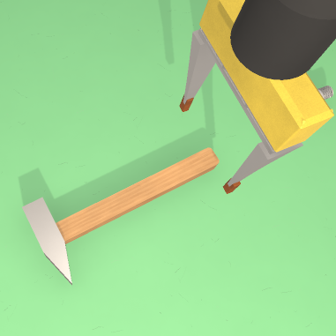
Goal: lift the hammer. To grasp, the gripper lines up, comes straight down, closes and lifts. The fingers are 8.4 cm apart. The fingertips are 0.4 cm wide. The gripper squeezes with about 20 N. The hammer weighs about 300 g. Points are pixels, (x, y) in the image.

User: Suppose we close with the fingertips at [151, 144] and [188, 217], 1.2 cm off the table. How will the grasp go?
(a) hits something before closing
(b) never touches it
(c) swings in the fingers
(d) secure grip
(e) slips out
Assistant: c
